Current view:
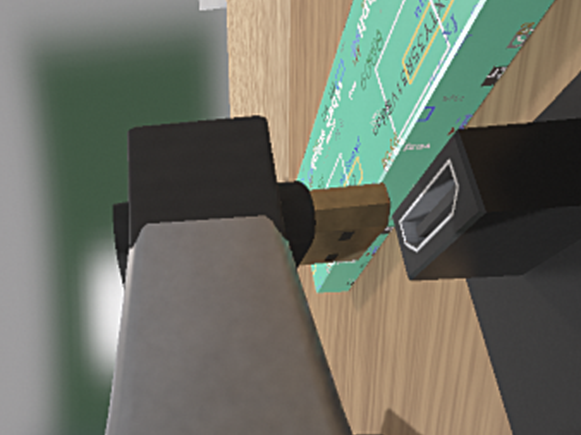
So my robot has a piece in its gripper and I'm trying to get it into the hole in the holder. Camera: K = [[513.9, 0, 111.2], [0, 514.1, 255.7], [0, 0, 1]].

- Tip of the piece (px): (369,227)
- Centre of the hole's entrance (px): (427,213)
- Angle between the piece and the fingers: 87°
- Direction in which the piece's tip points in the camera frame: [0.99, -0.09, -0.07]
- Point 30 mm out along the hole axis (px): (182,230)
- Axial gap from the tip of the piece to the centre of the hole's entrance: 7.0 mm
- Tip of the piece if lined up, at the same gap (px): (368,217)
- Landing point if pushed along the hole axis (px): (429,223)

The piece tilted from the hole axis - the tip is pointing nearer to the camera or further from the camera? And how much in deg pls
3° further

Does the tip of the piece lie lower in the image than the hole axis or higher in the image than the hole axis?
Lower

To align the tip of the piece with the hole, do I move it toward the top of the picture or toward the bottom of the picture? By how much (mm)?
1.3 mm up

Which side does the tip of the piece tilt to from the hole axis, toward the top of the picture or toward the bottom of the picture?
Up

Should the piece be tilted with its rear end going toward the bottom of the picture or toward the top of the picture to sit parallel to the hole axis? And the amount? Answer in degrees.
2° up
